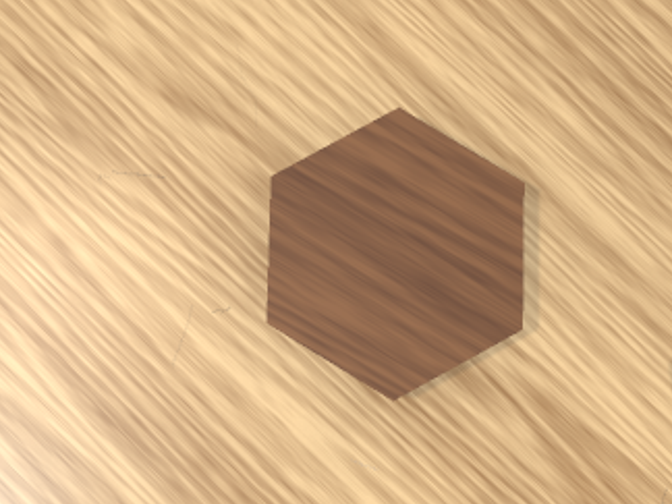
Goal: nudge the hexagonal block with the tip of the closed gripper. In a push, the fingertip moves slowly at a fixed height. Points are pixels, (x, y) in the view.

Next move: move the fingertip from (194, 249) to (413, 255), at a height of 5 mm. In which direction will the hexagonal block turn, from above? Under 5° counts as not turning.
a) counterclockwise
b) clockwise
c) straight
c

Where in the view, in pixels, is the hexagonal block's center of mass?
(394, 253)

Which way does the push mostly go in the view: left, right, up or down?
right
